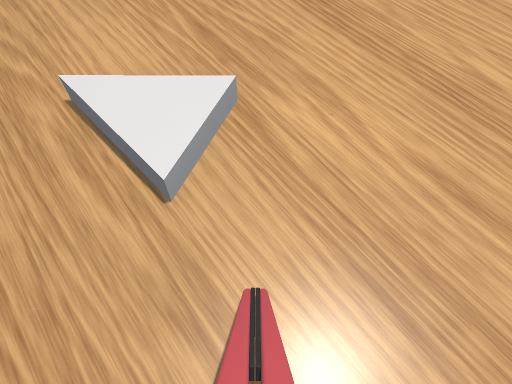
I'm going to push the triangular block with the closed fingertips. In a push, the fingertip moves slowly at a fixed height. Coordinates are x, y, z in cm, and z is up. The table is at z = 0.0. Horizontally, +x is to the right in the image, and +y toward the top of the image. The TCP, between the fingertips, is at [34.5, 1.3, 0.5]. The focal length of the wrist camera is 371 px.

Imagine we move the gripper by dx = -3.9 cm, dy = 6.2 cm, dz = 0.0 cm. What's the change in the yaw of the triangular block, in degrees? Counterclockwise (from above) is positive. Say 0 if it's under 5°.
-20
